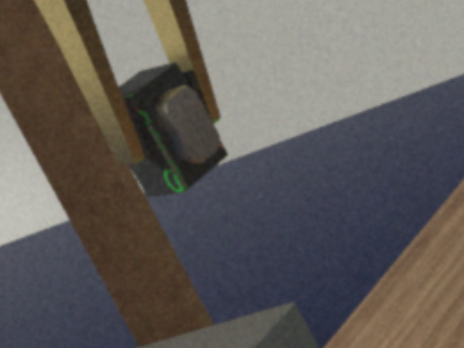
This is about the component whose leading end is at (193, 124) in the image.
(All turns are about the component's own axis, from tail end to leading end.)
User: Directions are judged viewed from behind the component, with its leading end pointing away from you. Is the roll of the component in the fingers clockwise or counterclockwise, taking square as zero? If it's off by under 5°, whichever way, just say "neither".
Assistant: clockwise
